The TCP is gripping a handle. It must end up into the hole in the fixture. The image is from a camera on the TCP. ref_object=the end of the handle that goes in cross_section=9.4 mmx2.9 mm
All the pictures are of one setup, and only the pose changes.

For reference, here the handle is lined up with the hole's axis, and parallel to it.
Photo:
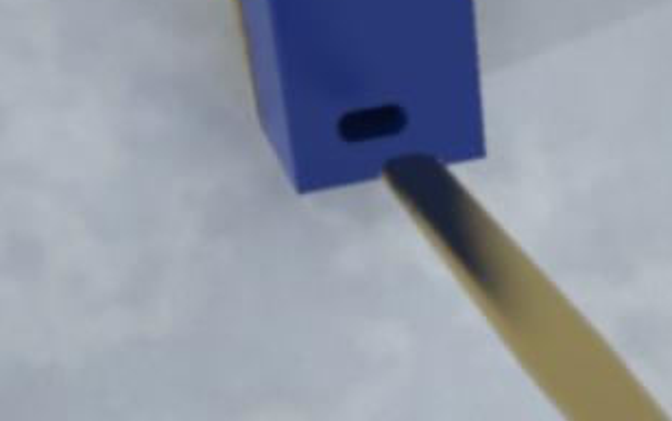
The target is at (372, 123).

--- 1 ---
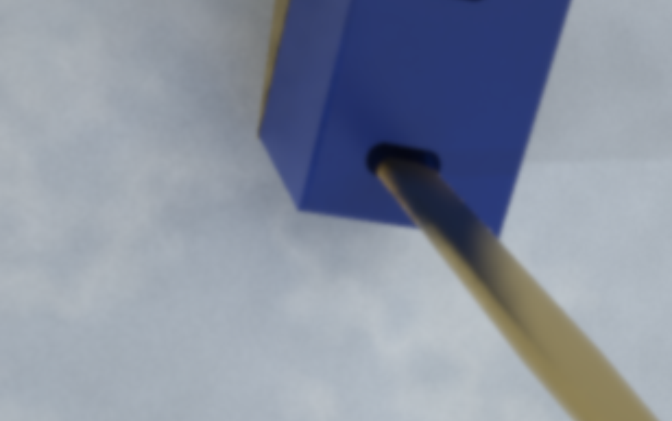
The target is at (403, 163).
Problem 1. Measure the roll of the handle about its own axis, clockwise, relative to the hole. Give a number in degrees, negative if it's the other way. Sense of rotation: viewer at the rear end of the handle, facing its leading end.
0.0
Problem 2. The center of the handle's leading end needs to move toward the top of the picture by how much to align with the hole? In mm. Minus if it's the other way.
0.3
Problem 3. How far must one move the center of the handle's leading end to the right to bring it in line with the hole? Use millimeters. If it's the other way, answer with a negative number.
0.5
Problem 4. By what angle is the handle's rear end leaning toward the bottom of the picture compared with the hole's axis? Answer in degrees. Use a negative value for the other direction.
-0.3
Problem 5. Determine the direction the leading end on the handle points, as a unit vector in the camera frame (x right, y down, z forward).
[-0.33, -0.35, 0.87]
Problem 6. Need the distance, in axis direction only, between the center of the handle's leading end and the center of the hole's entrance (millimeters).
0.2

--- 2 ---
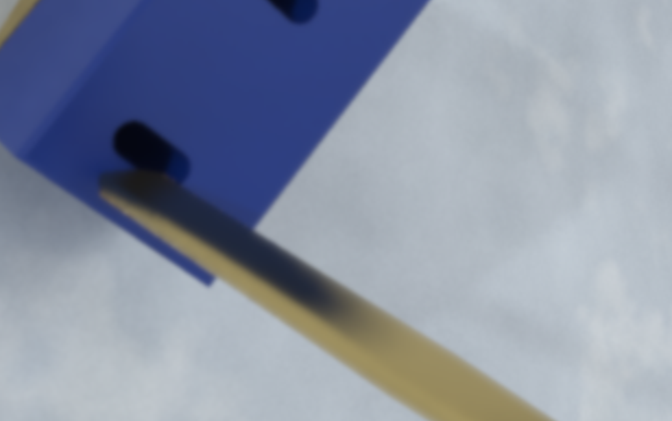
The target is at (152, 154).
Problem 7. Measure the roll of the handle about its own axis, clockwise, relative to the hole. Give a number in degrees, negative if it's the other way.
-37.5
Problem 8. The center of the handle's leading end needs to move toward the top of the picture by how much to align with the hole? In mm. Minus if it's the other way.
1.9
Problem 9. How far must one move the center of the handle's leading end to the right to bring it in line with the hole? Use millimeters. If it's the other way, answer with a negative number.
5.0
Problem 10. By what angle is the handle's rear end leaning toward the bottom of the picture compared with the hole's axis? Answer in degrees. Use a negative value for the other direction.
5.4
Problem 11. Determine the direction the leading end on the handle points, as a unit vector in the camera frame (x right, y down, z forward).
[-0.68, -0.33, 0.65]
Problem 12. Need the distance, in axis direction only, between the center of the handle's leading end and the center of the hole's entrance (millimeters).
1.1

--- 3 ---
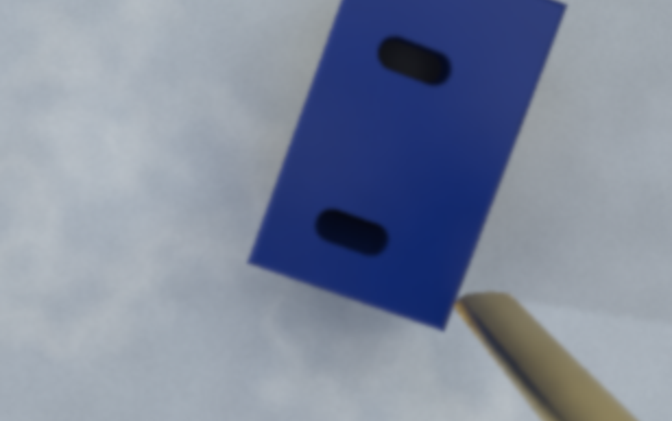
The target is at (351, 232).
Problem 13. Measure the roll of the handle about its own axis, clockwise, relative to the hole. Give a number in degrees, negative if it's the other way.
-23.2
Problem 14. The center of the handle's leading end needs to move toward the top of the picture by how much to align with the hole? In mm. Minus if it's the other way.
10.5
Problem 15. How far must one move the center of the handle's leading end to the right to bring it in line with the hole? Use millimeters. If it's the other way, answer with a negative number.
-19.9
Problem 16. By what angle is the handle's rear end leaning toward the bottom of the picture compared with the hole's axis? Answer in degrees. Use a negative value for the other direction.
2.7
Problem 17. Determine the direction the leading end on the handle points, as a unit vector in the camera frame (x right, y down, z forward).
[-0.22, -0.17, 0.96]
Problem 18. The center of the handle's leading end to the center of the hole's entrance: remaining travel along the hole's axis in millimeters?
Can't tell exactly from nearly end-on: probably 0 to 17 mm. A side view would settle it.

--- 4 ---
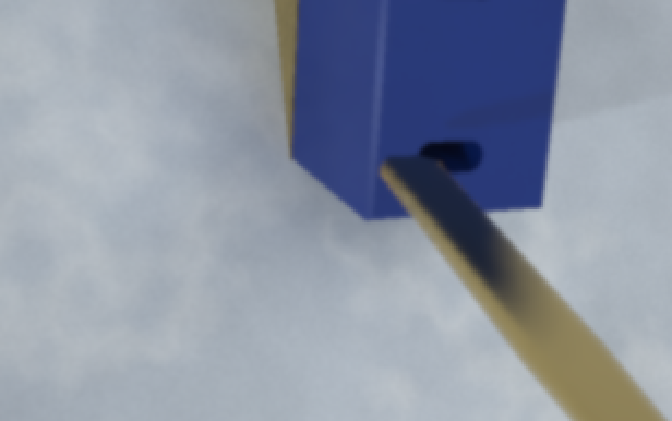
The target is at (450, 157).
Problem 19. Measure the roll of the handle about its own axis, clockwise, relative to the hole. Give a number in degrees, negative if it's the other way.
-0.6
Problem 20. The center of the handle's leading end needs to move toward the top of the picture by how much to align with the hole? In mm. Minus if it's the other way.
-4.1
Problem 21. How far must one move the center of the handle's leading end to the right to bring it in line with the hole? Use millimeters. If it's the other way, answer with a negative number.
12.4
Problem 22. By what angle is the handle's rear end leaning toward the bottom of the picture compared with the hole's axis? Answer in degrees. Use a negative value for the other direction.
1.8
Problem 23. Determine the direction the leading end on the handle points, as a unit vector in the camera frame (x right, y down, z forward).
[-0.33, -0.36, 0.87]
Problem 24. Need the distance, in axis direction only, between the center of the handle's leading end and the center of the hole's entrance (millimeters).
9.6

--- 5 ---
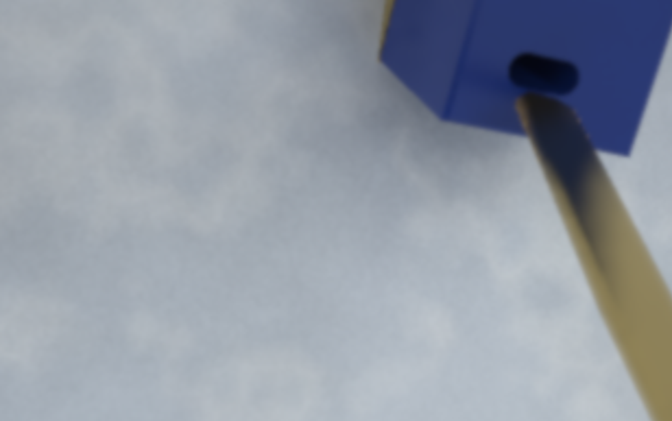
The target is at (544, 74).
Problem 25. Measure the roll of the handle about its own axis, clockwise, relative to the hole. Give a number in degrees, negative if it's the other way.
0.6
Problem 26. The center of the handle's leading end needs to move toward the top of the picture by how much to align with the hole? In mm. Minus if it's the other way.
3.3
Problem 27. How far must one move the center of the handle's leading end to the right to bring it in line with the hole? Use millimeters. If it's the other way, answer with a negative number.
1.2
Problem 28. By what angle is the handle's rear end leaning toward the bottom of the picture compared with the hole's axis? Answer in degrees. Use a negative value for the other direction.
4.4
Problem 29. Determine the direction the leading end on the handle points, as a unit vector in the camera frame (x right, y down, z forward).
[-0.12, -0.45, 0.88]
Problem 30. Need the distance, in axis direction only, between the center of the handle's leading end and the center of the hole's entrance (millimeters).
1.9

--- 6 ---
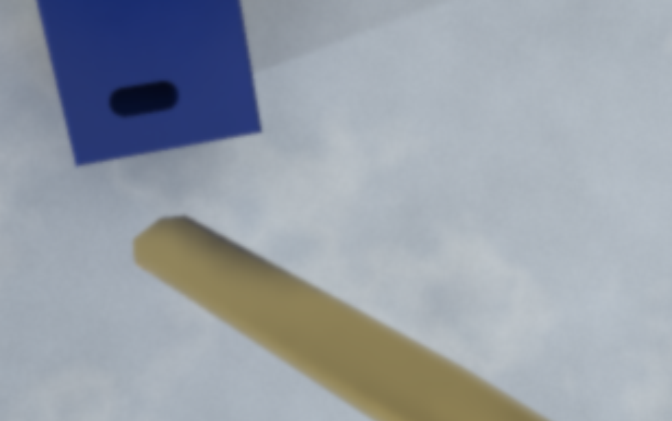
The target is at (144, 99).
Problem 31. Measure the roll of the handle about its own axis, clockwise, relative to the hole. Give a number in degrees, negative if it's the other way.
-20.2
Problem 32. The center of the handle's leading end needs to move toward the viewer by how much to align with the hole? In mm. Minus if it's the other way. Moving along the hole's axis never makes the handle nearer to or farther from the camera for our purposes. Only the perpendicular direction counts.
2.9
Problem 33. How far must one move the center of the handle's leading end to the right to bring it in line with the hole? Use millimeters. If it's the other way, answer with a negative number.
3.5
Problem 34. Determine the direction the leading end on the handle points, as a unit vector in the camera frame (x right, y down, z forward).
[-0.66, -0.26, 0.71]
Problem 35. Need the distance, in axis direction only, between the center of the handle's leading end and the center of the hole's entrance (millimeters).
53.4
